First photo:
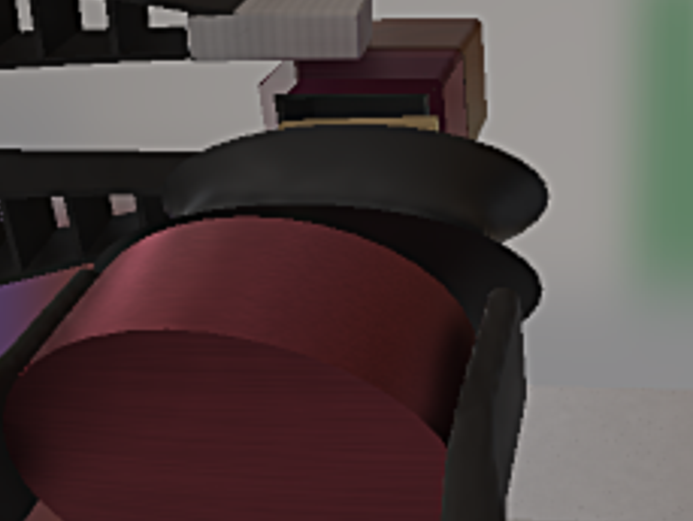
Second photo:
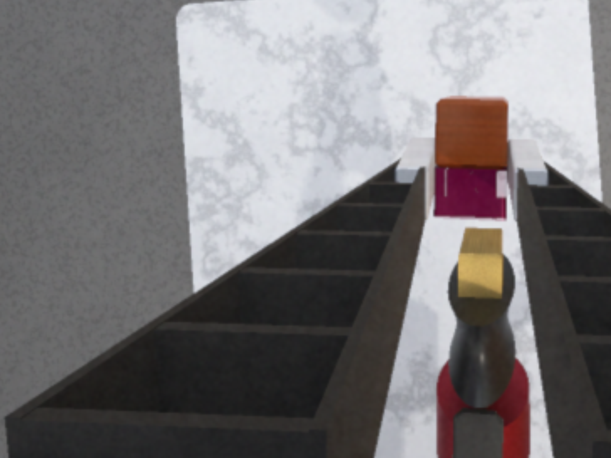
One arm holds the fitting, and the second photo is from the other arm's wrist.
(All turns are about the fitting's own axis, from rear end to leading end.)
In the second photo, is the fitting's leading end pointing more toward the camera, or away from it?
Toward
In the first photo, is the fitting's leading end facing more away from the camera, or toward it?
Away
